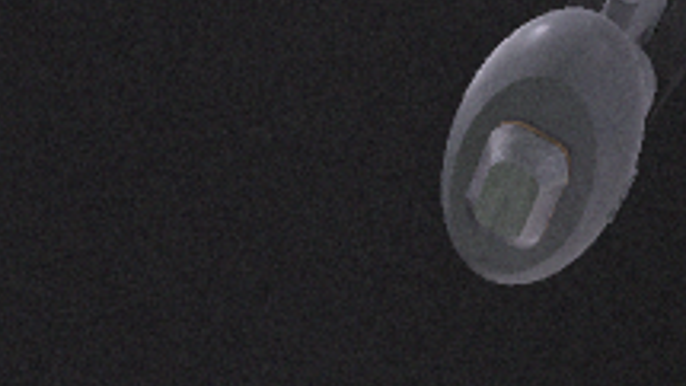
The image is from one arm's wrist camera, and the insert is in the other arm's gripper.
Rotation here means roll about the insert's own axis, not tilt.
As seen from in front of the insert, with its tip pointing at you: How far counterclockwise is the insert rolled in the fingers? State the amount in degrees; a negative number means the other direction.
+3
